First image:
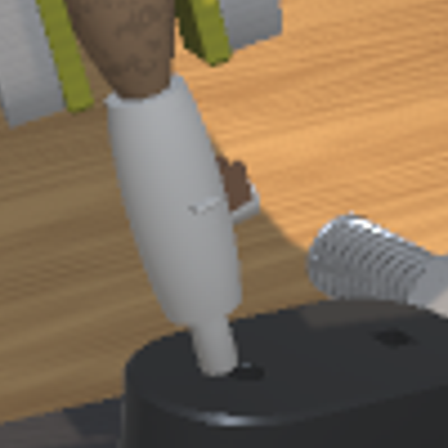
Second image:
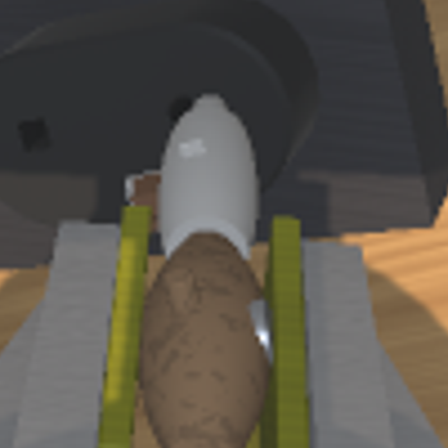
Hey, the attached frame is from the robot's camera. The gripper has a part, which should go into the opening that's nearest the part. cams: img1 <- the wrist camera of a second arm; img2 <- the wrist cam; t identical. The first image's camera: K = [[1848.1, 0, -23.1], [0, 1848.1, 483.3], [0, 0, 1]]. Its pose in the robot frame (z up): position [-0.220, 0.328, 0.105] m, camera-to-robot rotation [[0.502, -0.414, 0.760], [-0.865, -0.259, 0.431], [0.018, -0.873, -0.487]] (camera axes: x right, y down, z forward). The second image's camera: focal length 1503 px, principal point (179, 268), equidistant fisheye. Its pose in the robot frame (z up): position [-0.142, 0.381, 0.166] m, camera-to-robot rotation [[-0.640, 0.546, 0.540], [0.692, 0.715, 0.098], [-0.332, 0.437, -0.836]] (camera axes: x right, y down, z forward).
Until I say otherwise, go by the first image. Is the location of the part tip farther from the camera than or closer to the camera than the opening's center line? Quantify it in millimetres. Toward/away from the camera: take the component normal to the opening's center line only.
closer, 2.4 mm
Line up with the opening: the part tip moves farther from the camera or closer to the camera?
farther
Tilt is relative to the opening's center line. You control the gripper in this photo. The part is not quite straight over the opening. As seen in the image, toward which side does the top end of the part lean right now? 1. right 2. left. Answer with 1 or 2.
2
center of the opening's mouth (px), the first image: (246, 372)
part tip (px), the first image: (220, 366)
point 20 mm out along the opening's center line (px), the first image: (265, 173)
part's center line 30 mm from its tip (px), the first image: (138, 68)
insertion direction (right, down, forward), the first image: [-0.02, 0.87, 0.49]
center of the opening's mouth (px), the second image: (185, 113)
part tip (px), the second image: (210, 110)
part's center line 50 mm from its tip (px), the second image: (203, 409)
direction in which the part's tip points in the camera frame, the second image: [0.03, -0.53, 0.85]
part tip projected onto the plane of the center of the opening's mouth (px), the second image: (214, 105)
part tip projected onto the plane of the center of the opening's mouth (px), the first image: (218, 381)
